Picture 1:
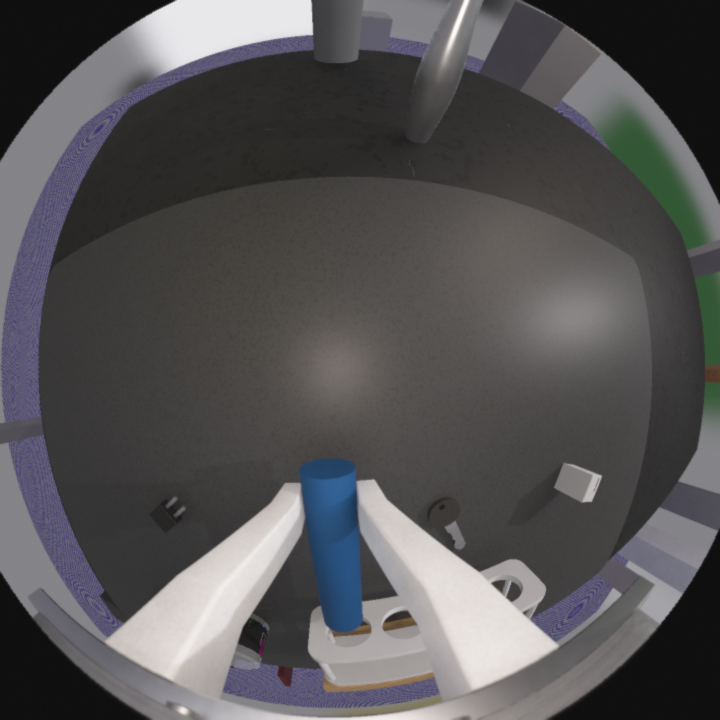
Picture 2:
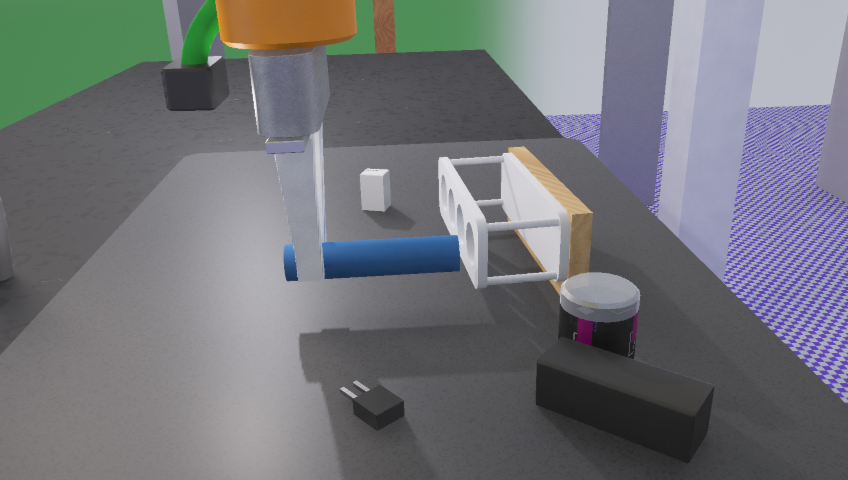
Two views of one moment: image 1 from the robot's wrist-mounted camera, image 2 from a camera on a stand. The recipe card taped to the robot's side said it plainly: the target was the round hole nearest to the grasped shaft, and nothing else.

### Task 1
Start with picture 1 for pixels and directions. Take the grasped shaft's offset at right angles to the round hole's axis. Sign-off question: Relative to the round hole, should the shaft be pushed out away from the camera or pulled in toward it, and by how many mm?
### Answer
In toward the camera, 5 mm
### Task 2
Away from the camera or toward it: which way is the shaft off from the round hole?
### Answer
away
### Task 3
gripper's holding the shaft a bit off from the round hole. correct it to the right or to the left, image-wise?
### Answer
to the right
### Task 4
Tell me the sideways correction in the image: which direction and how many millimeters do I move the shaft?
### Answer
Right, 1 mm
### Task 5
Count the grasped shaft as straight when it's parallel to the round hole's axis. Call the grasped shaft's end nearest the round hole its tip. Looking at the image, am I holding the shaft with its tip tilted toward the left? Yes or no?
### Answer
Yes
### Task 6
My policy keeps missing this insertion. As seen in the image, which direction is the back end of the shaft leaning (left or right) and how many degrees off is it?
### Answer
Right, 4 degrees
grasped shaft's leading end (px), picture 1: (343, 618)
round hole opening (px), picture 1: (348, 630)
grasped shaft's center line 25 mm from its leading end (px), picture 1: (340, 595)
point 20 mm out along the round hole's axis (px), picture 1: (343, 614)
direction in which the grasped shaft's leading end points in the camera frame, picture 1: [0.05, 1.00, -0.01]
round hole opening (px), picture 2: (470, 243)
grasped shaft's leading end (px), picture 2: (458, 253)
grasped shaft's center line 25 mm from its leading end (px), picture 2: (418, 255)
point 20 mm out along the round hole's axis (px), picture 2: (438, 246)
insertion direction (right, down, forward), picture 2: [0.99, -0.08, 0.12]
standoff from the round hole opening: 8 mm
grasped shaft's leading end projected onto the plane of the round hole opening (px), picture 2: (470, 252)
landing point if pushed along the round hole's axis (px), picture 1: (345, 624)
